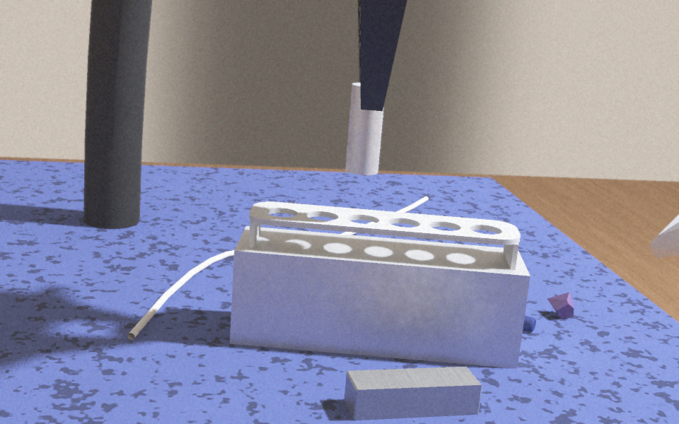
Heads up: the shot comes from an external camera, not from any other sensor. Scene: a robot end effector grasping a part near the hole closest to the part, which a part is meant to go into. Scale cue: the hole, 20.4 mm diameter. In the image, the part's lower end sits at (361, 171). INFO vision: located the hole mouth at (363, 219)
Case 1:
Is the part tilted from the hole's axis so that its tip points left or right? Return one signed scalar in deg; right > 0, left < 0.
0
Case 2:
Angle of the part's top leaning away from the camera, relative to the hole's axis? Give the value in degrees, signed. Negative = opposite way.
1
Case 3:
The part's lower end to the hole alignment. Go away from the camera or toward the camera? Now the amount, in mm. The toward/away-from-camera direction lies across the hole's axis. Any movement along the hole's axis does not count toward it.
Hard to tell from this view: somewhere between 2 mm toward and 8 mm away. I'd look again from closer, or from another side.
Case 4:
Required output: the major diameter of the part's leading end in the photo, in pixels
32 px
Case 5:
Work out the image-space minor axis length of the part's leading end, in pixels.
7 px
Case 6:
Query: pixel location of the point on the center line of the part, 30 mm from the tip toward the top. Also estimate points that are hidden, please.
(365, 123)
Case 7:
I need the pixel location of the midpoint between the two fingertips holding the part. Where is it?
(370, 106)
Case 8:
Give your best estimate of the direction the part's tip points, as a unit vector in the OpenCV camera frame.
[-0.08, 0.96, 0.26]
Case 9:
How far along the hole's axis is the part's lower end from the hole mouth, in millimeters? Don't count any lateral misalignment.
31 mm
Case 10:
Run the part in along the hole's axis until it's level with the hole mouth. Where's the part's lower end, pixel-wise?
(357, 219)
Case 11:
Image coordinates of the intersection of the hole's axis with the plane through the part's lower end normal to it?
(367, 170)
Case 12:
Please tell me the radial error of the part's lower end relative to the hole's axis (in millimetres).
4 mm
